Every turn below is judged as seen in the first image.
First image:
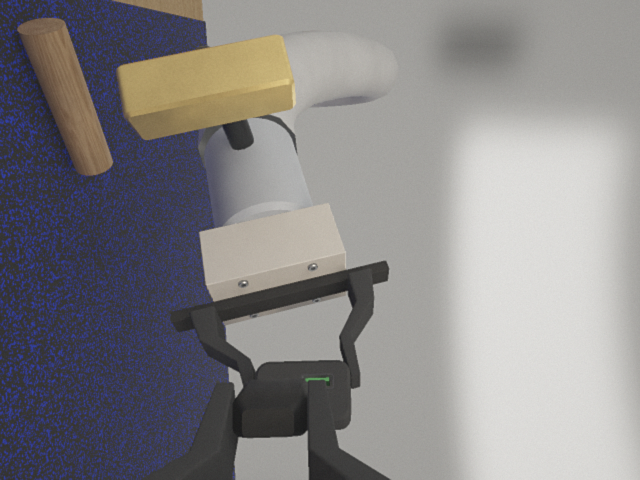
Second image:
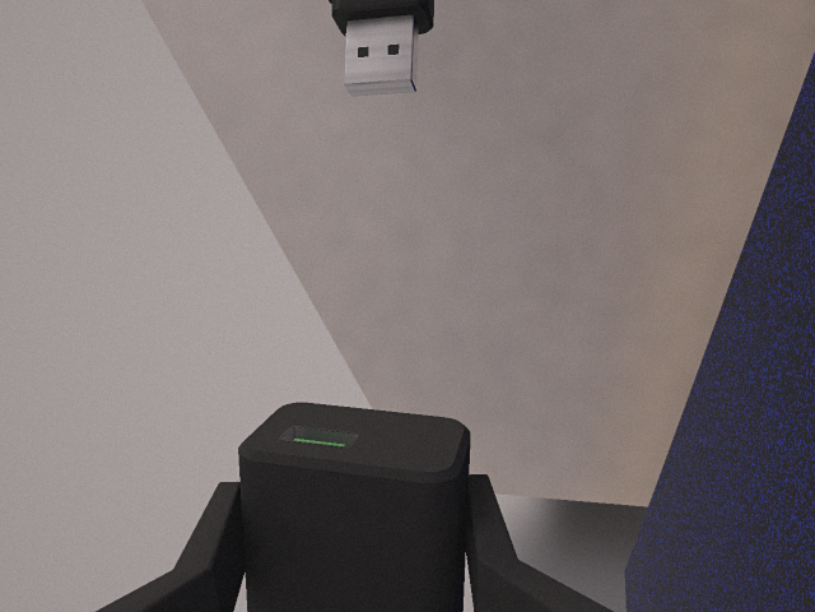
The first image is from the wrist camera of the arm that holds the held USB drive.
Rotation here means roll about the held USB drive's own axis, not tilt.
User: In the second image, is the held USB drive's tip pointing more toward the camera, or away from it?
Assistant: toward
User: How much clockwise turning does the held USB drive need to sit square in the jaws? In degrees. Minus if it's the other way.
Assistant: 0.0
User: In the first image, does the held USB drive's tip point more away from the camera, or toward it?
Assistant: away
